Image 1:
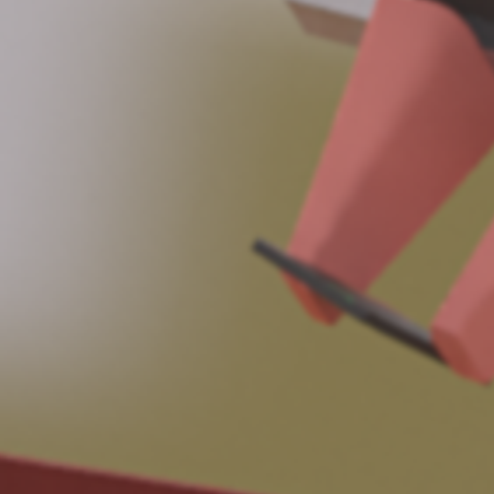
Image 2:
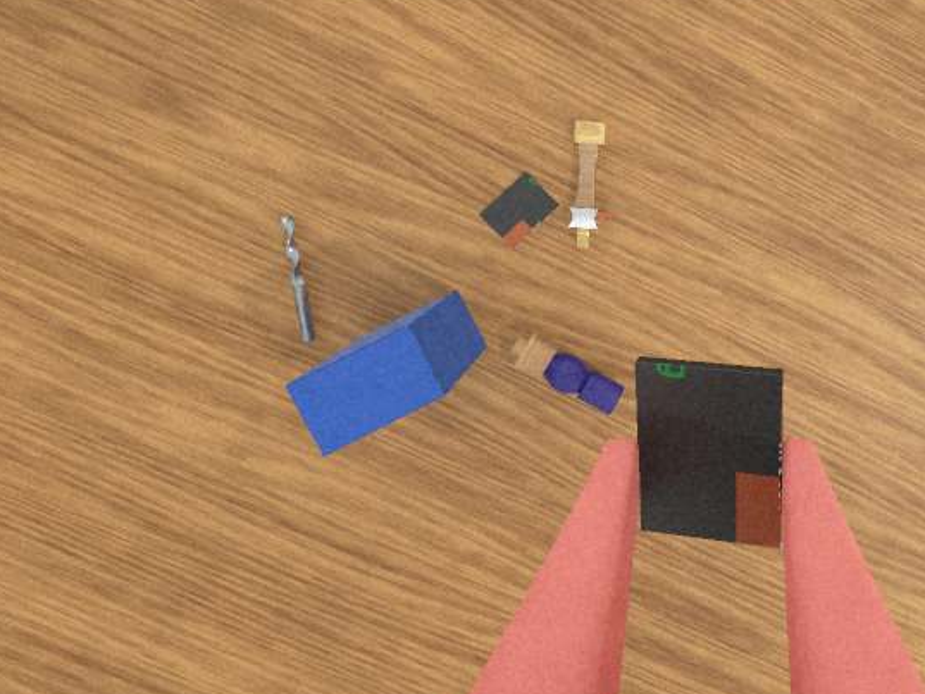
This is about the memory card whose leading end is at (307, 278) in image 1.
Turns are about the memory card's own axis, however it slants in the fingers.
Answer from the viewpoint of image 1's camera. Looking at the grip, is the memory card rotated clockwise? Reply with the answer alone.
yes

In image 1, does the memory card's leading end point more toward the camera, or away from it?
toward

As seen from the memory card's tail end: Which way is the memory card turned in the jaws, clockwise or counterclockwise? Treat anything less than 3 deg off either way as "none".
counterclockwise
